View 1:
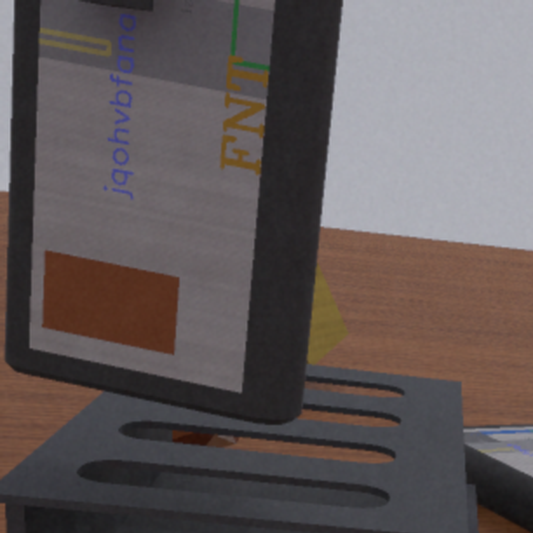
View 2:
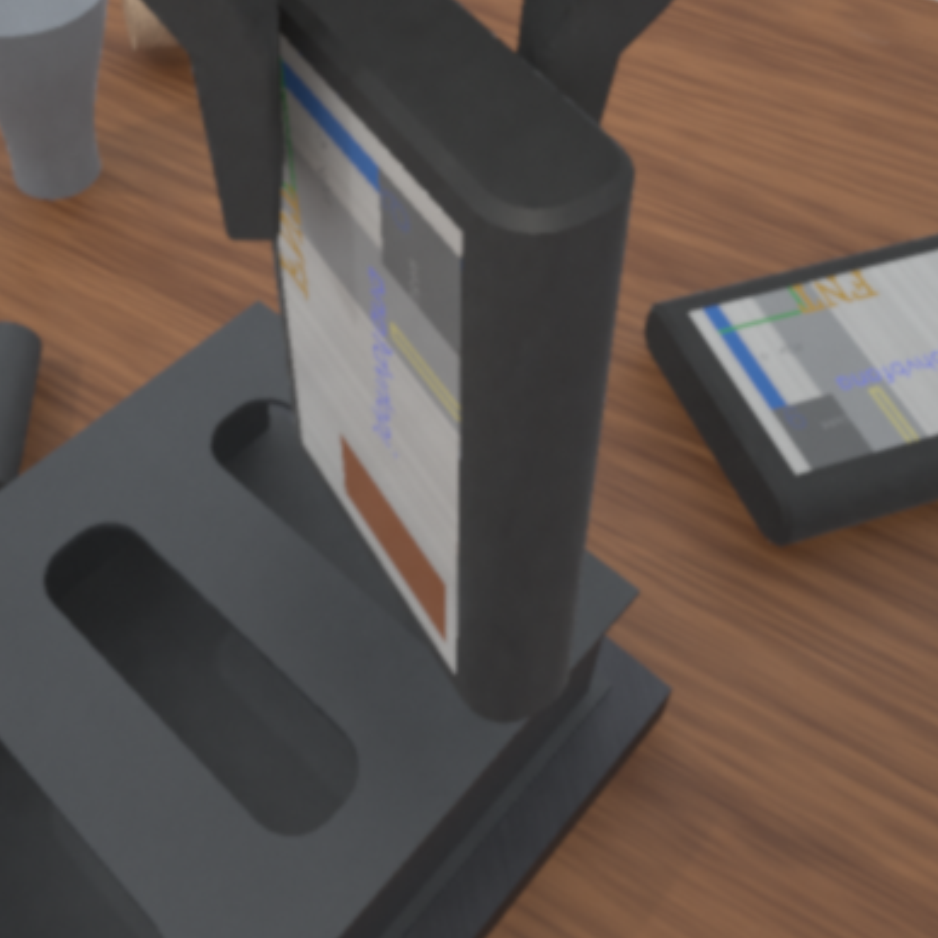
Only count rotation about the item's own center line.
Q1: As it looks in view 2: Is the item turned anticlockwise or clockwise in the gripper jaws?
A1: Anticlockwise
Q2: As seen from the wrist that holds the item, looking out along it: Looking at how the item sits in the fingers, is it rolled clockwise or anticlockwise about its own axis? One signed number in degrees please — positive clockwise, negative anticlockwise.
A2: -29
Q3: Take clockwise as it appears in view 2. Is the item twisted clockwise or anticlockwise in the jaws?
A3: Anticlockwise
